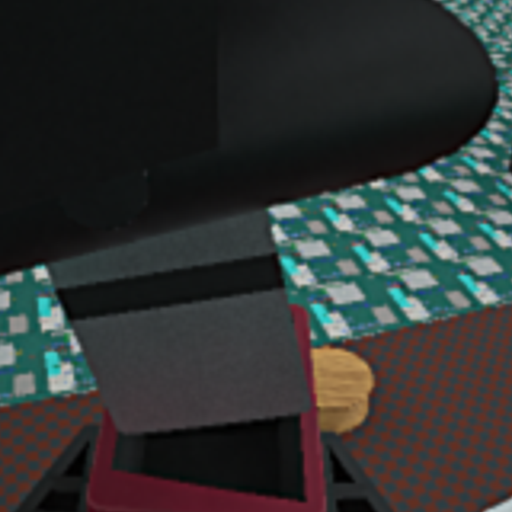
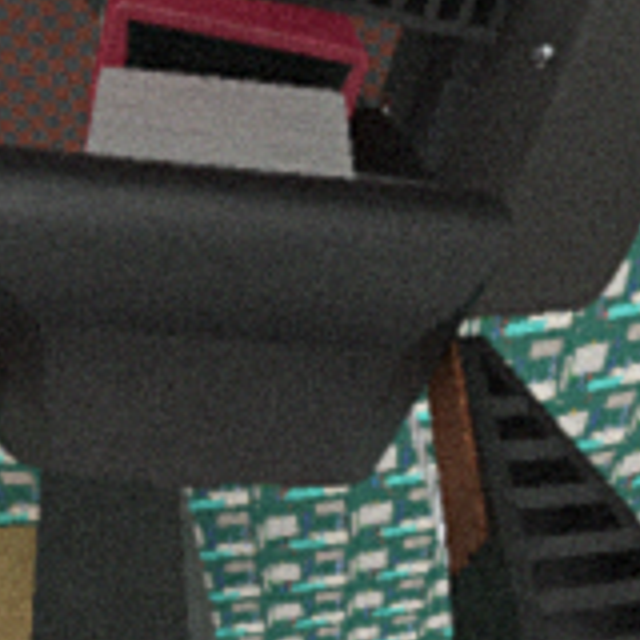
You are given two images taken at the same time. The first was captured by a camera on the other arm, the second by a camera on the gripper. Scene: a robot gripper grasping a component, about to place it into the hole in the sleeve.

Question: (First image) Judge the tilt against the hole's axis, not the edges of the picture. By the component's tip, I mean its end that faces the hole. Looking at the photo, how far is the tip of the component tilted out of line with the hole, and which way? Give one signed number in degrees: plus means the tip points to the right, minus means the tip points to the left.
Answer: 15°

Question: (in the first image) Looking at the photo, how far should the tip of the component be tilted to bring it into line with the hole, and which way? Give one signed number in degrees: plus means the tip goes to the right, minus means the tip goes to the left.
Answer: -15°

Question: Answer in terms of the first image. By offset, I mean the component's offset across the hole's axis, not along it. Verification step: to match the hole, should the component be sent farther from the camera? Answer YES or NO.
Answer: NO

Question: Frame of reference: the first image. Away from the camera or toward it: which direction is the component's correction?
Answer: Toward the camera.

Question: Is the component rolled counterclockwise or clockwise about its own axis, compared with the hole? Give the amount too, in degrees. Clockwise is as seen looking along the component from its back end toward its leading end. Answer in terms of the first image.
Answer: counterclockwise, 7 deg

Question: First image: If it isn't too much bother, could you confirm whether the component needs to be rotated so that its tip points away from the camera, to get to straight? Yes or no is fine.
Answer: Yes

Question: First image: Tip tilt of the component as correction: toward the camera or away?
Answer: As correction, the tip should be tilted 2° away from the camera.
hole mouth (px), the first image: [212, 391]
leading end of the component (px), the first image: [205, 344]
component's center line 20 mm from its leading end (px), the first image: [162, 210]
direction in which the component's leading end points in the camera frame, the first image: [0.21, 0.83, 0.52]
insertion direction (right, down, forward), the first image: [-0.06, 0.83, 0.55]
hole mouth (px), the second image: [225, 107]
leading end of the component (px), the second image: [214, 131]
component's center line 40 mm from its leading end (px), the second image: [208, 362]
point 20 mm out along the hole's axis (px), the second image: [237, 175]
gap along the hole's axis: 6 mm
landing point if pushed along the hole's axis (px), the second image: [211, 111]
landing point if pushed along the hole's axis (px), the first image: [204, 380]

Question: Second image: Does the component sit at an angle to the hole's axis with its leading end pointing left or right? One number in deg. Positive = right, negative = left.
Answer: 7

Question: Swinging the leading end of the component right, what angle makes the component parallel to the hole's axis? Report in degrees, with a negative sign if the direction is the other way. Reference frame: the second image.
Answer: -7

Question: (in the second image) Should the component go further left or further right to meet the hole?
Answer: right

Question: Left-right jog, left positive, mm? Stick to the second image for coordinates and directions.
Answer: -2 mm
